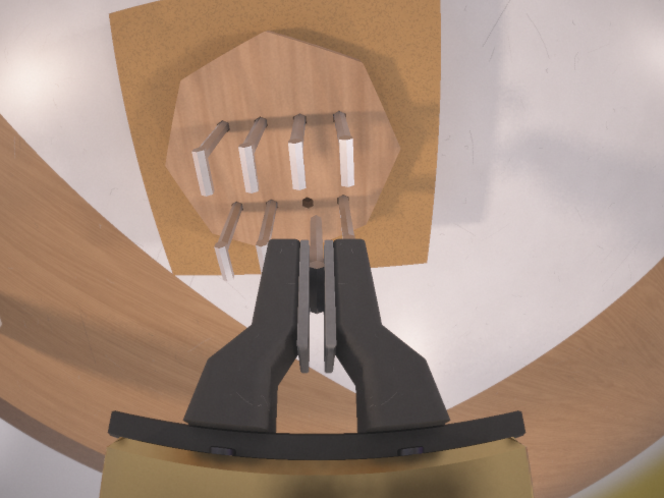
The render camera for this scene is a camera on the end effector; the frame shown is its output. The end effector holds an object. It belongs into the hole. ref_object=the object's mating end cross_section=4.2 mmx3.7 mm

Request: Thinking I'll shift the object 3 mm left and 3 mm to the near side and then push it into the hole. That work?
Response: No. That move goes the wrong way. Tilt the object's tail end 9 degrees to the far side, pivoting on its tip. Twist it 4 degrees counterclockwise, as seen from its tail end. Shift the object 3 mm left and 3 mm to the far side. Then slide it straight in.
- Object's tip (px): [315, 220]
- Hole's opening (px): [307, 202]
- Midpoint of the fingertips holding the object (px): [316, 260]
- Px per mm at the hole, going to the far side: 2.3
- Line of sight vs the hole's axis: 29 degrees
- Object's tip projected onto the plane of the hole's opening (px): [315, 195]
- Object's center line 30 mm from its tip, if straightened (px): [316, 278]
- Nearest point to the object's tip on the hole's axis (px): [306, 228]
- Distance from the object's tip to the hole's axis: 5 mm
